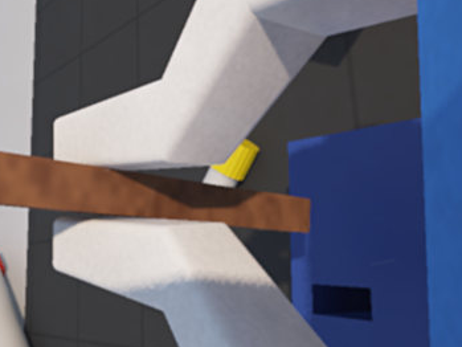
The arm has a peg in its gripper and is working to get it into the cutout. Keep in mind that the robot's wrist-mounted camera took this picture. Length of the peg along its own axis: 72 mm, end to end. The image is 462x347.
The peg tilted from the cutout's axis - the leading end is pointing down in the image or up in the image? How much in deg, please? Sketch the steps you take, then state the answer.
Leading end at [282, 215]
50 mm back along its center line: [83, 191]
If it were straight, that would be at [83, 191]
The difference has a component of 0.0 px down in the image
At about 6.31 px/mm, that's 0.0 / 6.31 = 0.0 mm
Its back end leans asin(0.0 / 50) = 0° that way
Answer: 0 deg

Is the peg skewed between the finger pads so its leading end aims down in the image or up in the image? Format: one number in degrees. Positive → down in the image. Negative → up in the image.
6

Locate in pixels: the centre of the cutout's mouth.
[340, 301]

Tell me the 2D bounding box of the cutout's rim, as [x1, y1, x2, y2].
[311, 283, 372, 321]

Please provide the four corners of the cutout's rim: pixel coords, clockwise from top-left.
[311, 283], [370, 287], [372, 321], [312, 314]

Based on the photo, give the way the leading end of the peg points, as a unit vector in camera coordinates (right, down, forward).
[0.82, 0.13, 0.56]

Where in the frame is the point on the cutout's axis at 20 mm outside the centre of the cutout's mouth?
[285, 303]

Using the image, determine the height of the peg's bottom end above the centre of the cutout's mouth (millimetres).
20.8

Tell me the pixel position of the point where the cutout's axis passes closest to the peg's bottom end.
[282, 303]

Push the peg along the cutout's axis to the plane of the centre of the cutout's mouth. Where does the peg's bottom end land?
[339, 221]
